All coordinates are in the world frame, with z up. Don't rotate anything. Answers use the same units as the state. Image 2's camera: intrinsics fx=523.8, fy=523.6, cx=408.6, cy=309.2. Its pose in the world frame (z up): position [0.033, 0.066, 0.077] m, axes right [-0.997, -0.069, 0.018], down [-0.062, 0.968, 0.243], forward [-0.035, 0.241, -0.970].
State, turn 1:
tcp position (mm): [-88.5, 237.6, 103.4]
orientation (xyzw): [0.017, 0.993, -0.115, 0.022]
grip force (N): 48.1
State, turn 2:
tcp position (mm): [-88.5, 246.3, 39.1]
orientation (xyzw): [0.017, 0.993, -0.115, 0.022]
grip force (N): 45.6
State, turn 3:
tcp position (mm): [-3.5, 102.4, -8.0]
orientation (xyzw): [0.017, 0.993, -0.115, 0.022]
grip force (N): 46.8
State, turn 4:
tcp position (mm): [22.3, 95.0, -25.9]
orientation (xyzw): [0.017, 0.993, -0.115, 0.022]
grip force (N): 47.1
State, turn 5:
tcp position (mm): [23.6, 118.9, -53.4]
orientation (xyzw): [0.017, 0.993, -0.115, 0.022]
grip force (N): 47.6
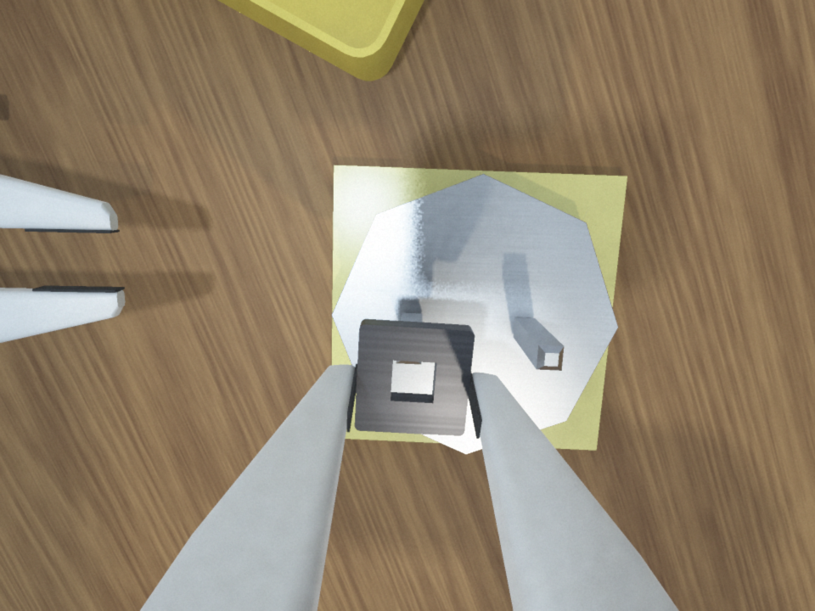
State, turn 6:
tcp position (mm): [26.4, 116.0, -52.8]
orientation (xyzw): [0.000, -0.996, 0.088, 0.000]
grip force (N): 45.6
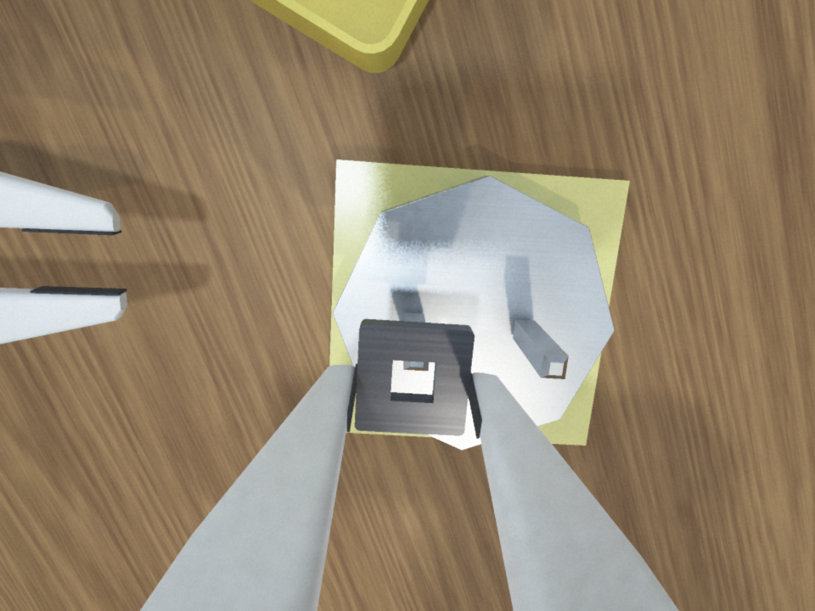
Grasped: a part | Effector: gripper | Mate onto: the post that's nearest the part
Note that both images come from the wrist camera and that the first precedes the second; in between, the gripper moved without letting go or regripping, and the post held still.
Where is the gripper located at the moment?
[26.4, 116.0, -52.8]

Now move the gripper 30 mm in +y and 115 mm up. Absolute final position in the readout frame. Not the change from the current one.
[26.4, 146.0, 62.2]

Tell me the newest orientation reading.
[0.000, -0.996, 0.088, 0.000]

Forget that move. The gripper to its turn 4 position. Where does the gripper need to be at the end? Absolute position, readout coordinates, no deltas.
[22.3, 95.0, -25.9]
